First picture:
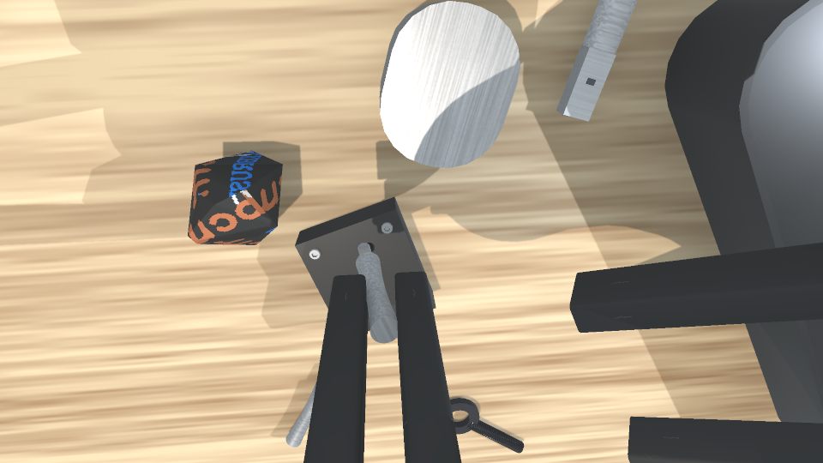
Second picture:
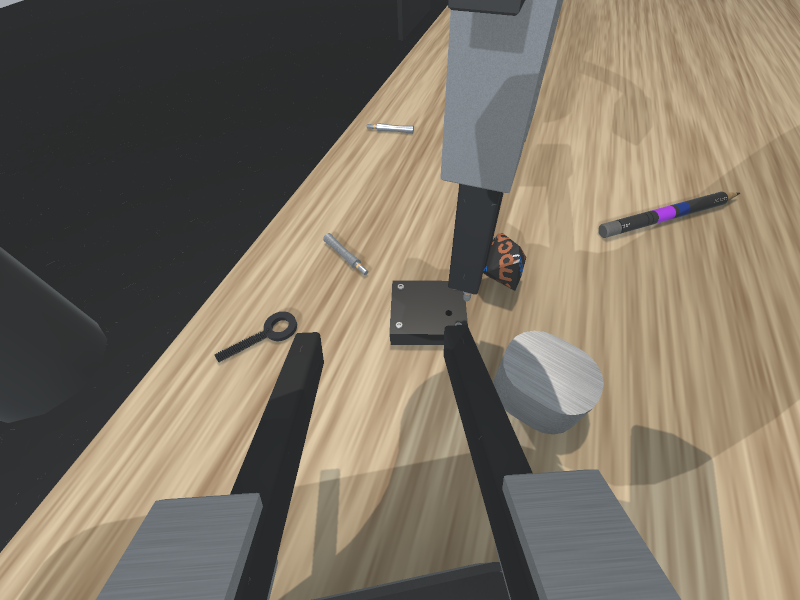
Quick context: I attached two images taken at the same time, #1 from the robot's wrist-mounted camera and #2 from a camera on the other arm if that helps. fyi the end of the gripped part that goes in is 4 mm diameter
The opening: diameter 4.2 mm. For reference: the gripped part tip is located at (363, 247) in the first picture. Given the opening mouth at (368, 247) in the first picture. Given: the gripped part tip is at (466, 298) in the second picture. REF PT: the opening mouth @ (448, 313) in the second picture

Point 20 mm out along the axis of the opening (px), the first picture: (368, 274)
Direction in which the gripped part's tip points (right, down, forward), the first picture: [-0.20, -0.40, 0.89]
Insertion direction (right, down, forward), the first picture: [-0.06, -0.42, 0.91]
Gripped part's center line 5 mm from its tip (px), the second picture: (467, 293)
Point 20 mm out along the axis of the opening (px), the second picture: (451, 292)
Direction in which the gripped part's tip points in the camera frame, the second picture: [0.06, 0.48, 0.87]
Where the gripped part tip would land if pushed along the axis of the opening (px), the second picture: (463, 316)
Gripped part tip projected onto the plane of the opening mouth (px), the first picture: (365, 225)
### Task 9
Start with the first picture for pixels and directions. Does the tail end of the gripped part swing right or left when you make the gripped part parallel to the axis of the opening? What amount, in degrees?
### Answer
Left, 8°
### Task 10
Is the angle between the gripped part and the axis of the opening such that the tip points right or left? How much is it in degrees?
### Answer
Left, 8°
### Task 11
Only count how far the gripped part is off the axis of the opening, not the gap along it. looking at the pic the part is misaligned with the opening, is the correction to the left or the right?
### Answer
to the right
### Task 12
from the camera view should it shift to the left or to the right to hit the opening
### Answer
to the right
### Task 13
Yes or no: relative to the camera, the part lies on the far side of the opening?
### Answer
No
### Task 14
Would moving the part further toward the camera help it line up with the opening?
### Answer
No
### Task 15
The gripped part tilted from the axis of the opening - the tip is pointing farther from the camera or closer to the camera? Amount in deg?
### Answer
Farther, 1°
